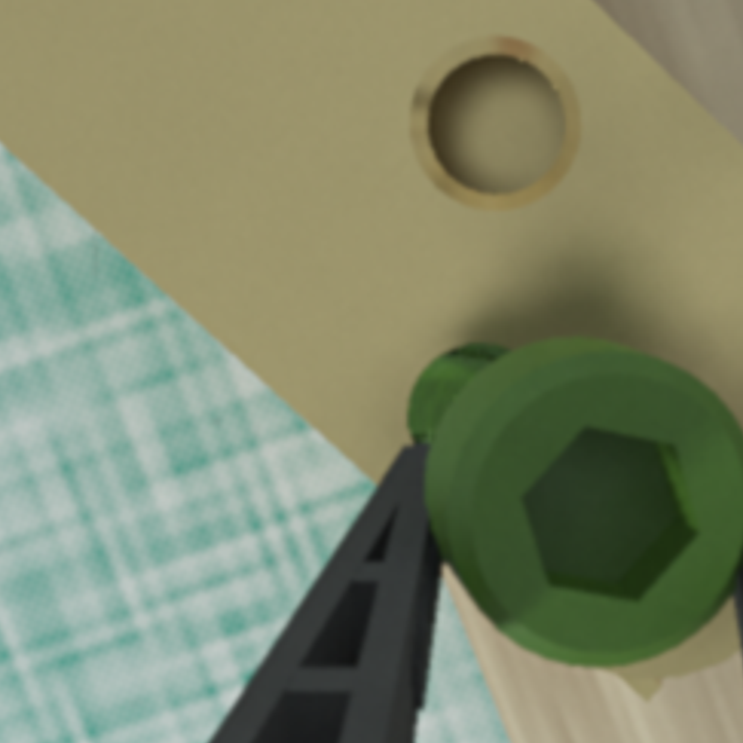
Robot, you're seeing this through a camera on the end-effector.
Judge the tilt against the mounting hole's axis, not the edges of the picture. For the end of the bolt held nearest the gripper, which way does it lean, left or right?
right
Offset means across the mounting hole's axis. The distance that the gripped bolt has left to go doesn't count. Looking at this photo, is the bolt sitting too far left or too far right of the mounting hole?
It's sitting too far left.
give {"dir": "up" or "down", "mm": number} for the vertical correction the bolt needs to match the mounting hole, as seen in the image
{"dir": "up", "mm": 32.0}
